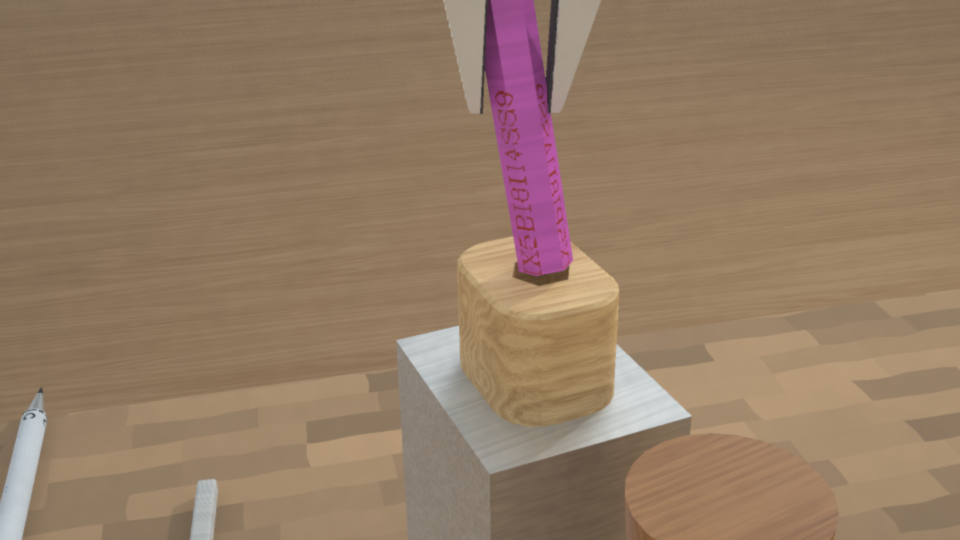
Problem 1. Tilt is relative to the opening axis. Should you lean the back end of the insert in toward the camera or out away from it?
toward
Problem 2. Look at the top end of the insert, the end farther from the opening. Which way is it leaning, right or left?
Left
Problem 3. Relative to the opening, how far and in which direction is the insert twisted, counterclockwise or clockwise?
It's twisted 17° clockwise.
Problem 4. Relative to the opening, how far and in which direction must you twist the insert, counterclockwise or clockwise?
Twist it 17° counterclockwise.
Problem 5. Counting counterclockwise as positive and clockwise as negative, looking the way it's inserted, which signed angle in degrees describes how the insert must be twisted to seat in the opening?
17°
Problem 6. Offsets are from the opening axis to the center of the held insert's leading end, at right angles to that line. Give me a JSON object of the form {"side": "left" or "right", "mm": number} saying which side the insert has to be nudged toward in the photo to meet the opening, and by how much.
{"side": "left", "mm": 1.1}
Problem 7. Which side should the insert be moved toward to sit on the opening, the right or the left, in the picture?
left
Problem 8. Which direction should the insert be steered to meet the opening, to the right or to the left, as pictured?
It should be steered to the left.
